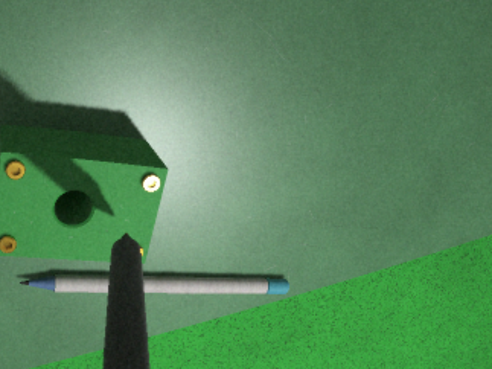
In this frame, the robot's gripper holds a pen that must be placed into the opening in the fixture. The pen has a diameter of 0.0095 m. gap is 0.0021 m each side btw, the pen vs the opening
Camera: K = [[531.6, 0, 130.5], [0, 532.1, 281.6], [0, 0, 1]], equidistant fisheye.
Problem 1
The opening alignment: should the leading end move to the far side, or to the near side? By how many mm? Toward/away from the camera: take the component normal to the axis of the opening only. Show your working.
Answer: Leading end at (126, 233), opening at (73, 209)
Gap along the axis ≈ 8.6 mm
Pushed straight in, it lands at (121, 222)
Its miss has a component of 29.4 px to the far side
Scale that way ≈ 2.46 px/mm
Offset = 29.4 / 2.46 = 12.0 mm
So: Near side, 12.0 mm
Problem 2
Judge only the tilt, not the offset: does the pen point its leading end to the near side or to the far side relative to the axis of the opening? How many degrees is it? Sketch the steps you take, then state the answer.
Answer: Leading end at (126, 233)
50 mm back along its center line: (126, 293)
If it were straight, that would be at (165, 321)
The difference has a component of 35.7 px to the near side
At about 2.89 px/mm, that's 35.7 / 2.89 = 12.4 mm
Its rear end leans asin(12.4 / 50) = 14° that way, so its leading end points to the far side
So: Far side, 14 degrees
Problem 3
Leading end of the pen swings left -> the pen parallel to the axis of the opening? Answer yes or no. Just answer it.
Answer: Yes
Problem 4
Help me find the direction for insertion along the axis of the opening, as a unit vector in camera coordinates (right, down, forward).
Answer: [-0.22, -0.55, 0.80]
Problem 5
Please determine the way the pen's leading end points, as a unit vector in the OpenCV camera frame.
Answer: [-0.01, -0.39, 0.92]
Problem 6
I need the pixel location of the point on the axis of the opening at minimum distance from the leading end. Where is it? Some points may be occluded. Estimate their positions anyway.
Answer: (76, 220)
